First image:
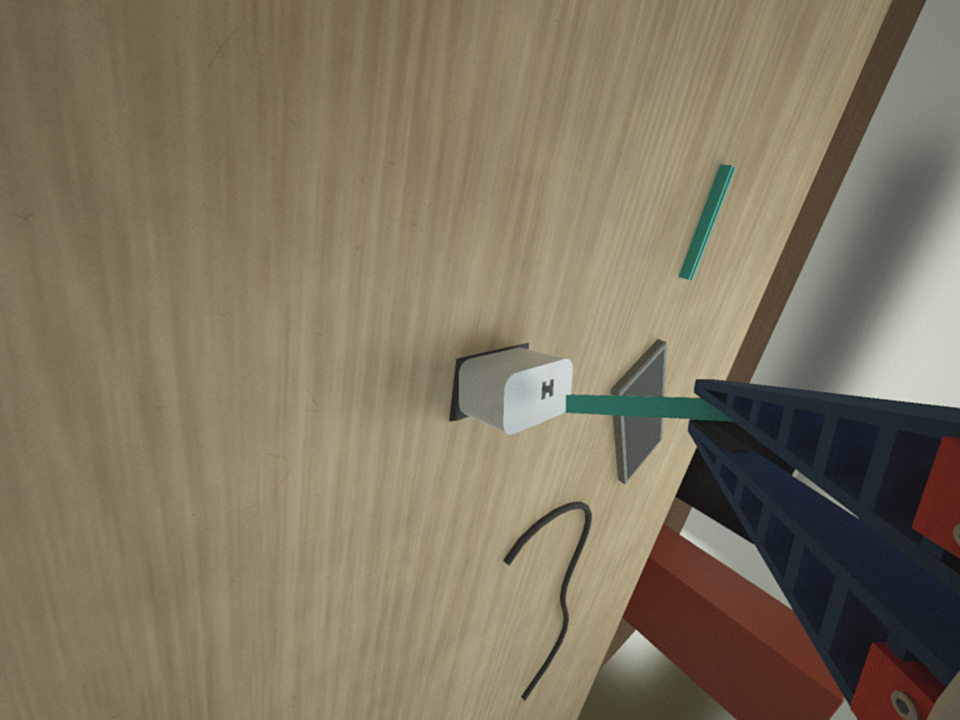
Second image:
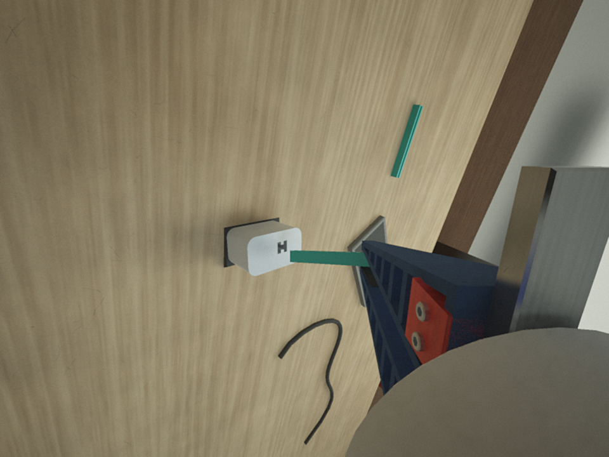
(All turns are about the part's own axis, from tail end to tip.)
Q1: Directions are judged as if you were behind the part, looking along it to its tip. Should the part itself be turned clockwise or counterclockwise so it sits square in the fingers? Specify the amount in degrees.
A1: counterclockwise, 16.6°

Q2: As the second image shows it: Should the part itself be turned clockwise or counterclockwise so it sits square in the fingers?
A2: counterclockwise
